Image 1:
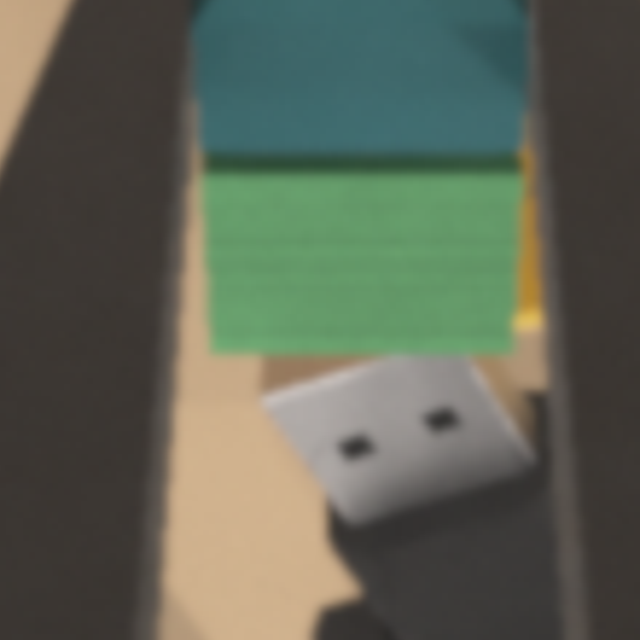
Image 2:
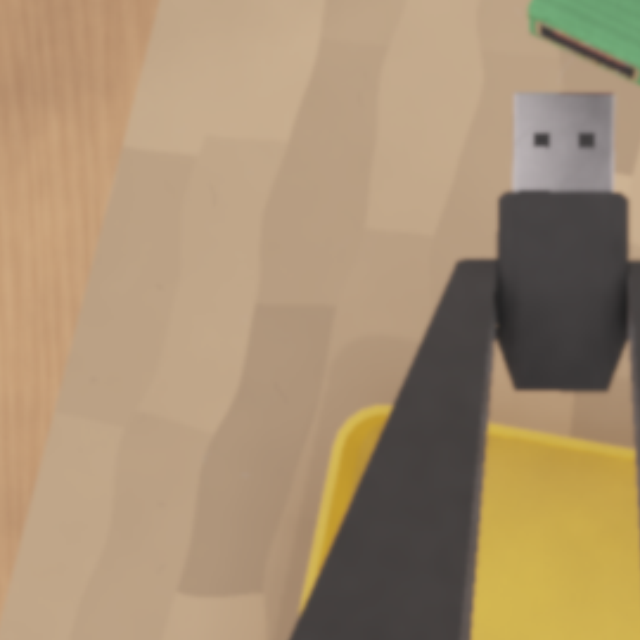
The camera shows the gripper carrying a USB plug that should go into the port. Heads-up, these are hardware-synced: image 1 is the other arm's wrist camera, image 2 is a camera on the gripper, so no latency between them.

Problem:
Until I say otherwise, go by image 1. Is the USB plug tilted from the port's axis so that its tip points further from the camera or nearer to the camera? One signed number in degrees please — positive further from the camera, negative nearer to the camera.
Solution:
-1

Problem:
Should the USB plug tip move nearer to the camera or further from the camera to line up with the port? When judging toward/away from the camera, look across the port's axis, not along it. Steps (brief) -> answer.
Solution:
Image 1: tip at (355, 341), port at (361, 303)
Image 2: tip at (564, 96), port at (587, 51)
Let g be the gap along the axis, d the offset away from image 1's camera, and s the offset to the right in image 1
s ≈ -0.4 mm
In image 1 it looks 2.1 mm out along the axis: 0.71 g - 0.7 d = 2.1
In image 2 it looks 5.9 mm out along the axis: 0.96 g + 0.26 d - 0.03 s = 5.9
Solving: g = 5.4 mm, d = 2.5 mm
So: nearer

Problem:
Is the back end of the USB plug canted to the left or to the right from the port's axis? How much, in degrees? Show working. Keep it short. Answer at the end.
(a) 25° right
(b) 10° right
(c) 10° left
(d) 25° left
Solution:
Tip at (355, 341)
20 mm back along its center line: (497, 550)
If it were straight, that would be at (355, 576)
The difference has a component of 141.5 px to the right
At about 16.68 px/mm, that's 141.5 / 16.68 = 8.5 mm
Its back end leans asin(8.5 / 20) = 25° that way, so its tip points to the left
So: a
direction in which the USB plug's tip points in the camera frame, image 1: [-0.43, -0.67, -0.60]
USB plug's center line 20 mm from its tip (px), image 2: (562, 262)
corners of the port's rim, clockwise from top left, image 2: (540, 23), (635, 68), (632, 79), (540, 35)
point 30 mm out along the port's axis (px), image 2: (476, 279)
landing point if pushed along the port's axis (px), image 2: (583, 56)
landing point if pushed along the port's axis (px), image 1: (355, 270)
